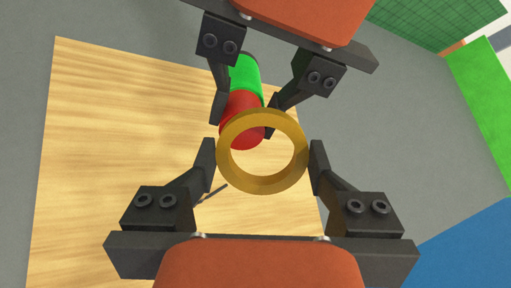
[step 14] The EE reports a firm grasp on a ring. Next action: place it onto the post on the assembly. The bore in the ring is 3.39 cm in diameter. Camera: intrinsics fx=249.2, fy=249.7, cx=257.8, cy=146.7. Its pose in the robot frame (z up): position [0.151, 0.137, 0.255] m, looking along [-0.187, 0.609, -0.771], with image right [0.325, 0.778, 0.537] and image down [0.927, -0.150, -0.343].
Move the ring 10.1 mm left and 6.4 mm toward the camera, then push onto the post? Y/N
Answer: No. Swing the ring's back end 4 degrees right and 12 degrees away from the camera, pivoting on its leading end. Then make that move, and push it straight on.
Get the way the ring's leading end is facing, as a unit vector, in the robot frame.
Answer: [-0.58, 0.63, -0.52]
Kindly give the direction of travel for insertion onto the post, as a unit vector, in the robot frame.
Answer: [-0.75, 0.52, -0.41]
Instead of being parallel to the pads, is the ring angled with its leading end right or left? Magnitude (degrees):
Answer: 0 degrees
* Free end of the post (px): x=242, y=132
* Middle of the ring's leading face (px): x=262, y=149
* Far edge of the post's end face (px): x=243, y=150
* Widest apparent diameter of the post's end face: 46 px
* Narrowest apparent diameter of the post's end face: 38 px
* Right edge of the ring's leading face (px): x=306, y=147
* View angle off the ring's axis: 28 degrees
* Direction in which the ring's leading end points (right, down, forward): [0.02, -0.46, 0.89]
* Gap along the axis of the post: 7.4 mm
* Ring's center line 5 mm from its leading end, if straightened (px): x=262, y=155
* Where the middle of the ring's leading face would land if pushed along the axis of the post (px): x=261, y=140
